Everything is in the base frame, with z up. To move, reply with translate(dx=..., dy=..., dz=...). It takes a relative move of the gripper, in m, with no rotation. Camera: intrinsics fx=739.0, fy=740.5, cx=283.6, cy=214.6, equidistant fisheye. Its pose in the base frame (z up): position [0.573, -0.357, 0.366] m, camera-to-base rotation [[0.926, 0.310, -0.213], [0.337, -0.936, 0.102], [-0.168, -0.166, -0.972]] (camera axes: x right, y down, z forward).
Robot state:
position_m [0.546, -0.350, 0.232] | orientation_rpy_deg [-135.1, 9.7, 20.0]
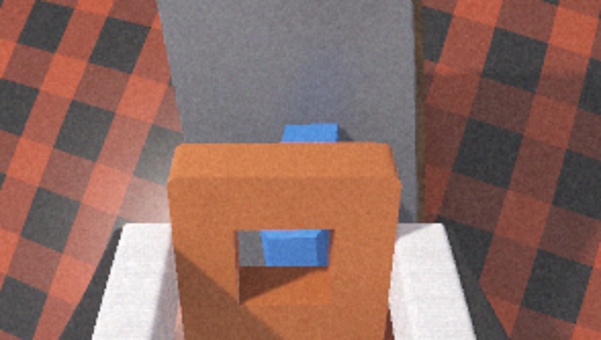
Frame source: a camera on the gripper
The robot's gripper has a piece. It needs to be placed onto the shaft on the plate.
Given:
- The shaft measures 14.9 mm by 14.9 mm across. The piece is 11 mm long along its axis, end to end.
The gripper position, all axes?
[0.546, -0.350, 0.232]

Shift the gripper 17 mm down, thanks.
translate(dx=0.000, dy=0.000, dz=-0.017)
